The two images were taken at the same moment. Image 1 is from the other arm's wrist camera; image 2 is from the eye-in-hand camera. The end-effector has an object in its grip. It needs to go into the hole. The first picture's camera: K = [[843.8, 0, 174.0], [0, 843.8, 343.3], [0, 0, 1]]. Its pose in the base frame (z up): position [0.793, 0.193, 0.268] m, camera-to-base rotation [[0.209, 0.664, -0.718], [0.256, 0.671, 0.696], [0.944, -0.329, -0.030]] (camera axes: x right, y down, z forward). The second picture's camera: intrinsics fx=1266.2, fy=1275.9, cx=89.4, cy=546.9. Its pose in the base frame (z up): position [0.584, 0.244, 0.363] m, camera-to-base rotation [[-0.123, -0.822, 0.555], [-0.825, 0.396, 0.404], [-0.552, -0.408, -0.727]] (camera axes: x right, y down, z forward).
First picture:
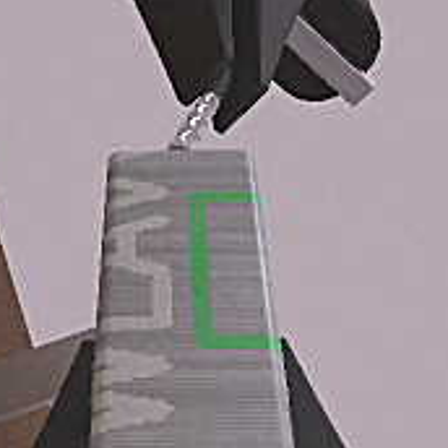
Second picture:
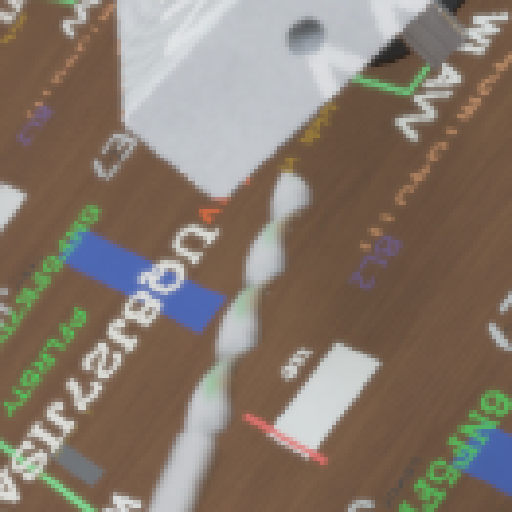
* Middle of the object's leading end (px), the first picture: (180, 151)
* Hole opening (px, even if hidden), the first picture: (174, 237)
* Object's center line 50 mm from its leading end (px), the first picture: (217, 88)
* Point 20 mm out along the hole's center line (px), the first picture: (172, 150)
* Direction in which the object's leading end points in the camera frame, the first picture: [-0.16, 0.46, -0.87]
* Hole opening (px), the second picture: (306, 37)
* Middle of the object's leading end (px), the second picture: (297, 187)
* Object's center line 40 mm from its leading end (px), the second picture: (183, 485)
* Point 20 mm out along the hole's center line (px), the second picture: (331, 126)
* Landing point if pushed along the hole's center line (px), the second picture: (268, 62)
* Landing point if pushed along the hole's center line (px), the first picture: (183, 266)
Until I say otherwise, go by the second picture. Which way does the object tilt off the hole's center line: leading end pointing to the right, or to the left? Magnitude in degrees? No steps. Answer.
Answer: Right, 21°
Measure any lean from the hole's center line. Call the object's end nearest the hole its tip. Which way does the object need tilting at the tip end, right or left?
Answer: Left
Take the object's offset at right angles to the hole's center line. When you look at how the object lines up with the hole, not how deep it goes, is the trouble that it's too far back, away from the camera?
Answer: Yes
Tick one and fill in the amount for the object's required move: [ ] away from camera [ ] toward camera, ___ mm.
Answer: Toward camera, 1.3 mm
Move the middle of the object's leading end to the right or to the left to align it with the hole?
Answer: Right
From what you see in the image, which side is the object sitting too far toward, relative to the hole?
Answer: The left
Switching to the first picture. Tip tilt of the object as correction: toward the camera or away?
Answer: As correction, the tip should be tilted 19° away from the camera.
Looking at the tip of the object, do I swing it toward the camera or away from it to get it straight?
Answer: Away
